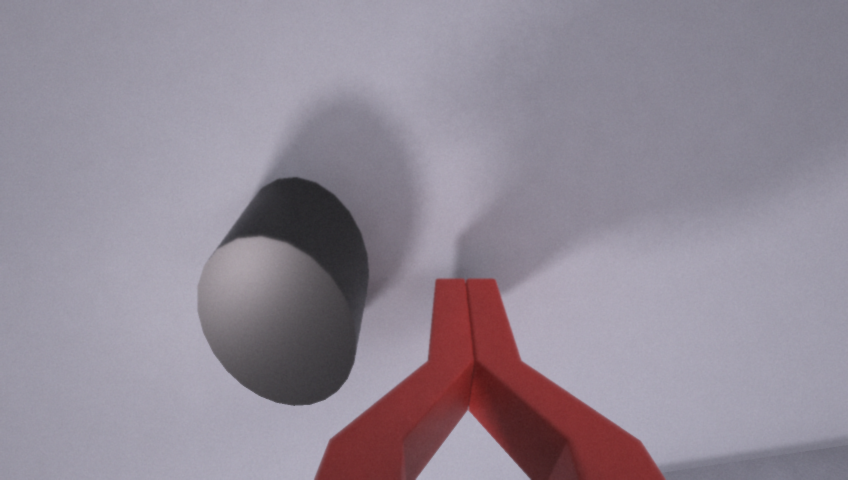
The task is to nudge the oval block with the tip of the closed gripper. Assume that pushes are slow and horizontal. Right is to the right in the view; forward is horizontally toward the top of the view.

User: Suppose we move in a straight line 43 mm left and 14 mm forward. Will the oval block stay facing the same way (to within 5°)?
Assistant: No.

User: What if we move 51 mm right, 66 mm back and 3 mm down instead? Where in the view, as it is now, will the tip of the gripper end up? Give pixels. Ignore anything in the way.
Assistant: (584, 421)
